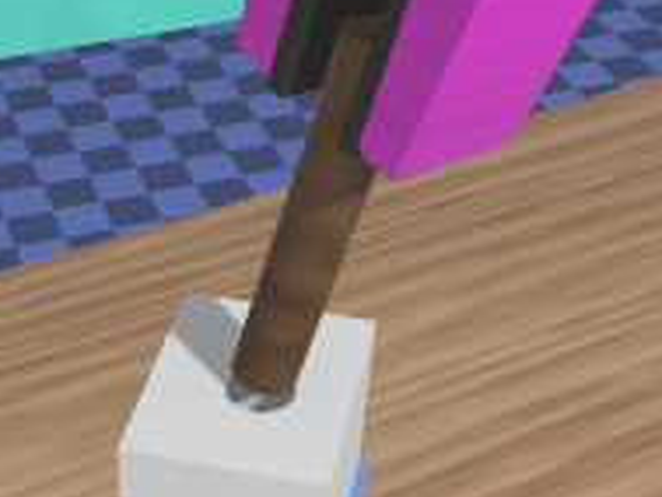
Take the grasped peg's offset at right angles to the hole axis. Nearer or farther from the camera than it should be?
farther
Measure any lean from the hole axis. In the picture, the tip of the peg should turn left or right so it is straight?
right
